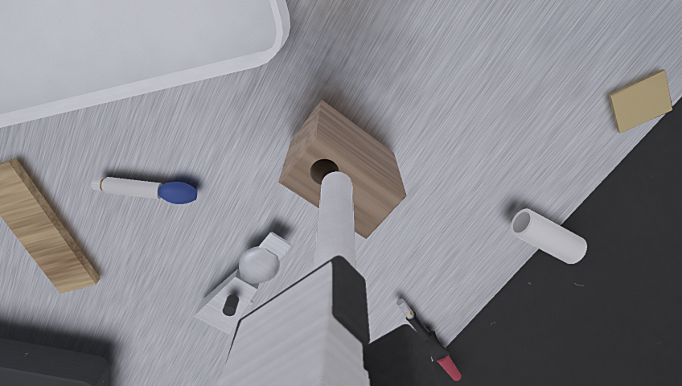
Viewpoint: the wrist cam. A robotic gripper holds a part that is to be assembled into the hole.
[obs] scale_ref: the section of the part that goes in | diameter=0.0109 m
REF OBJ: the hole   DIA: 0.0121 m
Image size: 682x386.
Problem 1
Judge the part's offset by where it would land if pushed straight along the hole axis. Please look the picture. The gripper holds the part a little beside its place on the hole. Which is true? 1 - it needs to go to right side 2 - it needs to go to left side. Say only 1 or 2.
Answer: 2

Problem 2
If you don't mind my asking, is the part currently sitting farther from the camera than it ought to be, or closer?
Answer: closer

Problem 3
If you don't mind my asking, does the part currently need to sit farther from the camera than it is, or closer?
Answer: farther

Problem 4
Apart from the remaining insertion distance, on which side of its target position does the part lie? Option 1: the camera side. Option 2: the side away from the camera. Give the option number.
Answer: 1
